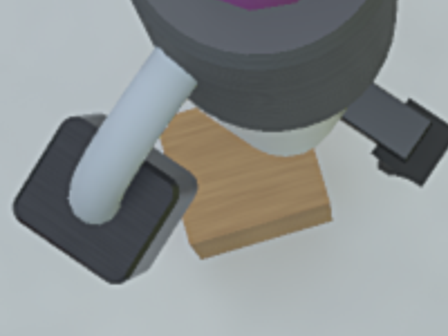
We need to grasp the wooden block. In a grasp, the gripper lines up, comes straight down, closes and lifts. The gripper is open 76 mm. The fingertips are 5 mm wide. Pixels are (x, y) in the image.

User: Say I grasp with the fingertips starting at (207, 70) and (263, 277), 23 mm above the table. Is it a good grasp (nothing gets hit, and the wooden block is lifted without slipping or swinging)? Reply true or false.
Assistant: true
